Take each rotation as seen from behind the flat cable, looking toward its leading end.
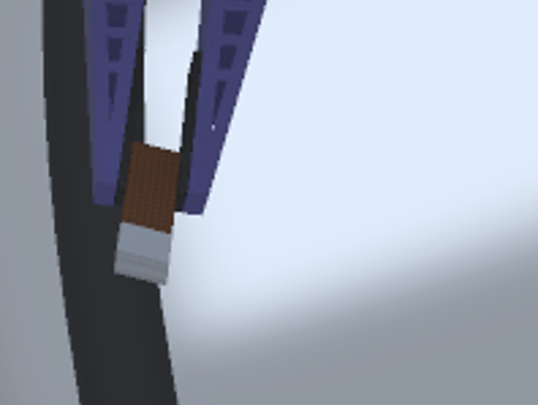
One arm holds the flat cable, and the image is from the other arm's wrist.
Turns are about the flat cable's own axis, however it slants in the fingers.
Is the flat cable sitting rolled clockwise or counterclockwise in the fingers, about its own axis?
Counterclockwise
